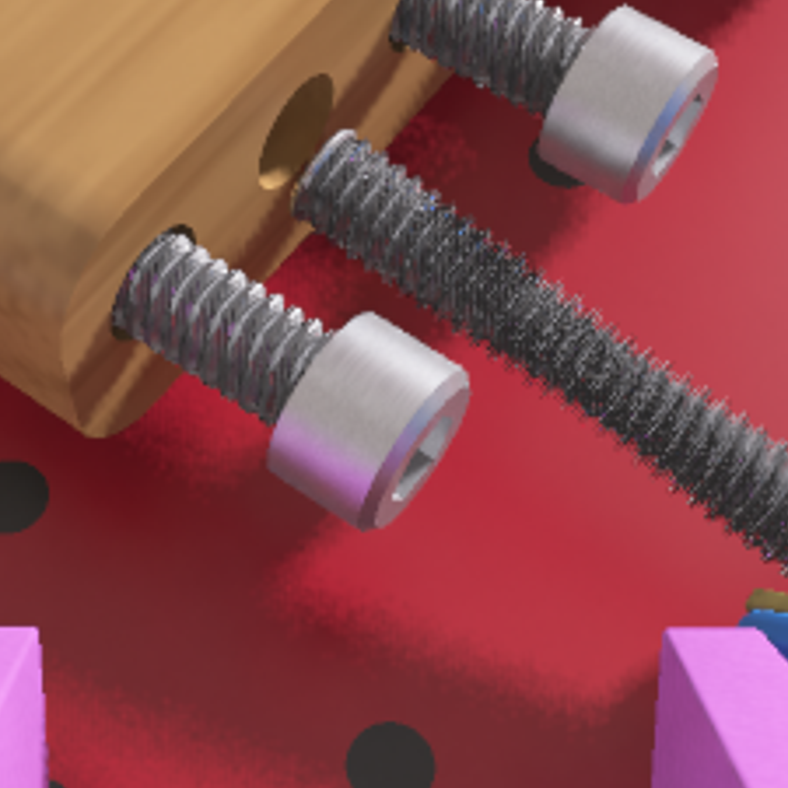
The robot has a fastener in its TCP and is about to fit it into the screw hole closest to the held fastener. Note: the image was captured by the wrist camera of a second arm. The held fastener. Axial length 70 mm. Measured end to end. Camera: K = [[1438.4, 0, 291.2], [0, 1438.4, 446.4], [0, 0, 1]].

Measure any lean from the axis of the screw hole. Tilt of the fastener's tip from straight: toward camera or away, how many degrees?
Toward, 6°
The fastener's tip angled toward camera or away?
toward
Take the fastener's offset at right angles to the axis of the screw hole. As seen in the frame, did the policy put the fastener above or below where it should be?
Below
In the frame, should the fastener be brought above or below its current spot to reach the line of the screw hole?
Above
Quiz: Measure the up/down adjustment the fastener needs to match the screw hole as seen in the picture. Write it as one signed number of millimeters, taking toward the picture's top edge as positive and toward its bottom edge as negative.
+2.0 mm
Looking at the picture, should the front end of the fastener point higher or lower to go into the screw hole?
lower
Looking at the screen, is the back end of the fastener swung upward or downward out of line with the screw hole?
downward
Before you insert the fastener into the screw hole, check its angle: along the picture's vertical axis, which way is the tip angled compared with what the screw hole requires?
Up
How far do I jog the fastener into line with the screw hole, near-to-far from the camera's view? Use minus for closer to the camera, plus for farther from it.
-3.0 mm
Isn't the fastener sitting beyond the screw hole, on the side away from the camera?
Yes
